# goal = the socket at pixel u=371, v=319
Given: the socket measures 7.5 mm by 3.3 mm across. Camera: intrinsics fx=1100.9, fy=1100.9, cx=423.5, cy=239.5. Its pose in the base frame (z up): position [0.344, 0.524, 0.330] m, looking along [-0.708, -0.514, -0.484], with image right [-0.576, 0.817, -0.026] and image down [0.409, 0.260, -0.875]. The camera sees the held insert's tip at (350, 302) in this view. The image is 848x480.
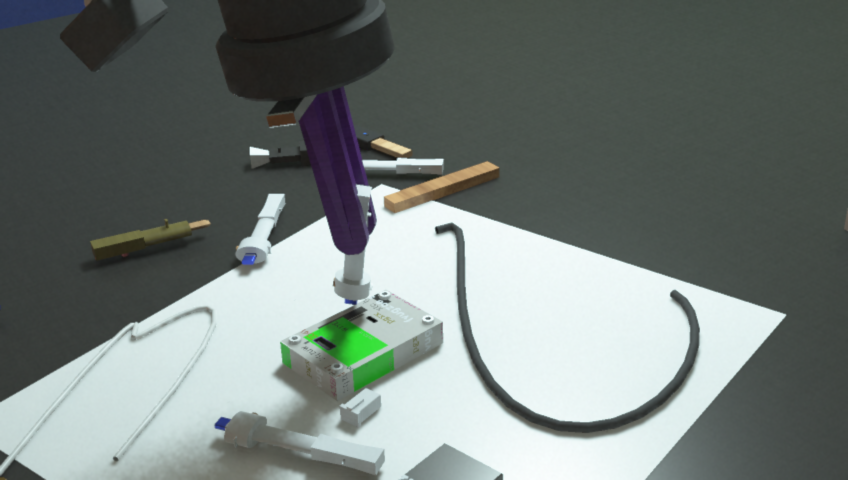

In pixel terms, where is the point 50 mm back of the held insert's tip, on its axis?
(356, 238)
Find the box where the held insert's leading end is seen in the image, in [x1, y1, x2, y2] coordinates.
[344, 300, 357, 305]
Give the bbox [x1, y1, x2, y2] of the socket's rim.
[365, 315, 377, 322]
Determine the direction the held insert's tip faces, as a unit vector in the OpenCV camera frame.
[-0.10, 0.69, 0.71]
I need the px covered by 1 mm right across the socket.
1.9
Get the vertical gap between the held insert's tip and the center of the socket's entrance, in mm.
1.7 mm
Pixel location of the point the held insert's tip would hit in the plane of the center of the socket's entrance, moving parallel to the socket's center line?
(350, 305)
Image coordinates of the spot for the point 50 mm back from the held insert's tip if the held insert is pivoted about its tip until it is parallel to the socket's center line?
(345, 220)
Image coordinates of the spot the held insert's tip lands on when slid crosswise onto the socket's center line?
(371, 316)
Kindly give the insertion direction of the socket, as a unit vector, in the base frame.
[0.00, 0.00, -1.00]
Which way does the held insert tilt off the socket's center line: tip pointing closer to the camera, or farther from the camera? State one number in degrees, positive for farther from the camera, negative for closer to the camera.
17
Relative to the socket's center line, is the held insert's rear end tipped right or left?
Right
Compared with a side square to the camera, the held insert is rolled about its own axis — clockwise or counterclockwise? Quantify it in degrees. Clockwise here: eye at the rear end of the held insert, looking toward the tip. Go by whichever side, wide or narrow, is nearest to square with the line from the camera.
Can't tell exactly from this view: probably between 9 degrees clockwise and 24 degrees counterclockwise. I'd look again from closer, or from another side.
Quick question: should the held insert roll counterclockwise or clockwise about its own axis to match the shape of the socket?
Clockwise
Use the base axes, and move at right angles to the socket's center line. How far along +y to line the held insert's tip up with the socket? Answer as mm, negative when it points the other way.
17.9
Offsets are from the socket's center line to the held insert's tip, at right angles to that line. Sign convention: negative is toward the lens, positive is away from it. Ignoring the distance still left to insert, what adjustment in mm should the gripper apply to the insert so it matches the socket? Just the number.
-15.2
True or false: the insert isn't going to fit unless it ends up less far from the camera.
True
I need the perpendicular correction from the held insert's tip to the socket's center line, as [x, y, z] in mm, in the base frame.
[4.8, 17.9, 0.0]
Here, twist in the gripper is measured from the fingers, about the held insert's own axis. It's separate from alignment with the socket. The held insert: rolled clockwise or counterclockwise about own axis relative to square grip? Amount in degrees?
Unclear from this view: somewhere between 12 degrees clockwise and 21 degrees counterclockwise. A closer look or another angle would help.
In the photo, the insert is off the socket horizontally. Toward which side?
The left side
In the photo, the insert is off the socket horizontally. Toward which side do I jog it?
The right side
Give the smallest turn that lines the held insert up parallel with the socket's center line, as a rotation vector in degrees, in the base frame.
[16, -9, 0]
